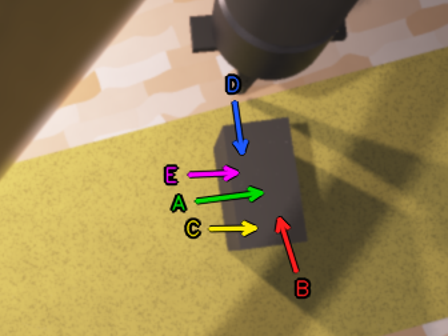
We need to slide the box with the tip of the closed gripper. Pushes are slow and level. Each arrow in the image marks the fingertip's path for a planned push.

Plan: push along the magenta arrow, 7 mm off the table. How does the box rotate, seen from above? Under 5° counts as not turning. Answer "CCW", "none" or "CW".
CW
